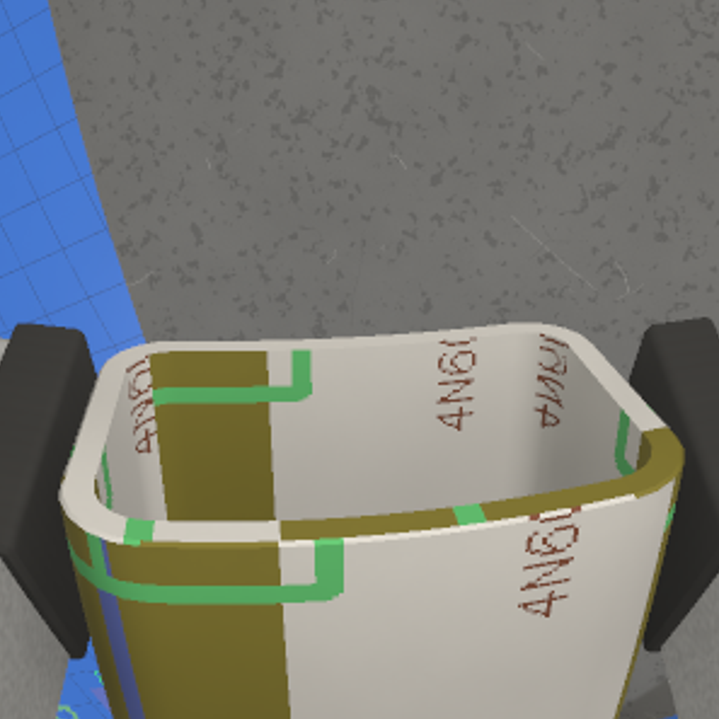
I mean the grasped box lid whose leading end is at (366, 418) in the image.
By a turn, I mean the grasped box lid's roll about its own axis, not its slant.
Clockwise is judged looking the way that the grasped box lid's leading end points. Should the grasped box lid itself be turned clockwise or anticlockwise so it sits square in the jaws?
anticlockwise
